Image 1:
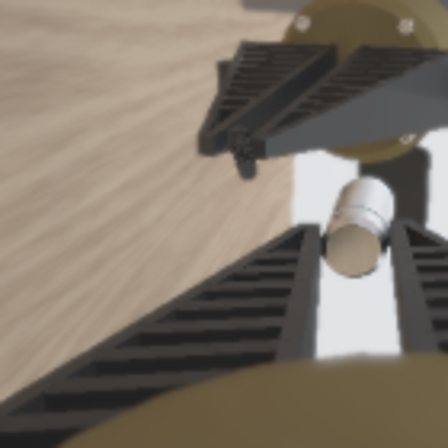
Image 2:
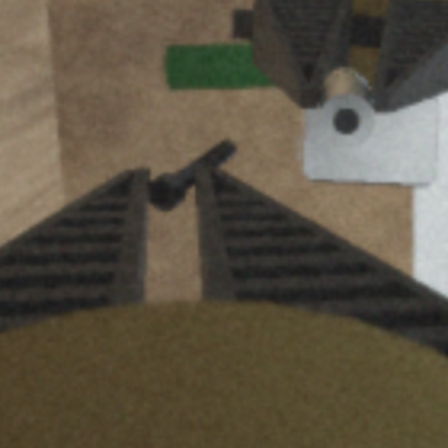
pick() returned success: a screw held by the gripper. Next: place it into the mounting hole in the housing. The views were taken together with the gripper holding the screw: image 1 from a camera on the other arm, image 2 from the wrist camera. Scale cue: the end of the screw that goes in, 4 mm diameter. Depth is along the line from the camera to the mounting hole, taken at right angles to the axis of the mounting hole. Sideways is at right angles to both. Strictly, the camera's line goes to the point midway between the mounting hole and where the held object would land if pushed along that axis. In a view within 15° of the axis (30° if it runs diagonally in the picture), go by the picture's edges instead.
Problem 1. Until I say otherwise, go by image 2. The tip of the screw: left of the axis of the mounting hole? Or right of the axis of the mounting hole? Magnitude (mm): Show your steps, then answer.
Tip at (228, 148), mounting hole at (346, 121)
Gap along the axis ≈ 3.0 mm
Pushed straight in, it lands at (230, 144)
Its miss has a component of 109.3 px left
Scale that way ≈ 5.0 px/mm
Offset = 109.3 / 5.0 = 21.9 mm
=> left, 21.9 mm
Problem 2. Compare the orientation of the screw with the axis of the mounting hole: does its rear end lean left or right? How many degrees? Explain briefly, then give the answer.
Tip at (228, 148)
20 mm back along its center line: (180, 182)
If it were straight, that would be at (213, 185)
The difference has a component of 33.1 px left
At about 5.72 px/mm, that's 33.1 / 5.72 = 5.8 mm
Its rear end leans asin(5.8 / 20) = 17° that way, so its tip points right
=> left, 17°
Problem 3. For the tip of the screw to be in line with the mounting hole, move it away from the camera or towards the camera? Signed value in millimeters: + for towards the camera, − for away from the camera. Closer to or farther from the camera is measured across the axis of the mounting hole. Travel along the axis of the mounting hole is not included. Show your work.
Tip at (228, 148), mounting hole at (346, 121)
Gap along the axis ≈ 3.0 mm
Pushed straight in, it lands at (230, 144)
Its miss has a component of 45.0 px away from the camera
Scale that way ≈ 4.77 px/mm
Offset = 45.0 / 4.77 = 9.4 mm
=> 9.4
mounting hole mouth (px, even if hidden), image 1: (365, 204)
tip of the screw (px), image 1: (248, 171)
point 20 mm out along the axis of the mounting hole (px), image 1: (372, 175)
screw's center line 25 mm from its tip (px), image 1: (238, 141)
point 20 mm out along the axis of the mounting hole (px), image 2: (347, 153)
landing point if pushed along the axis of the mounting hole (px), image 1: (244, 176)
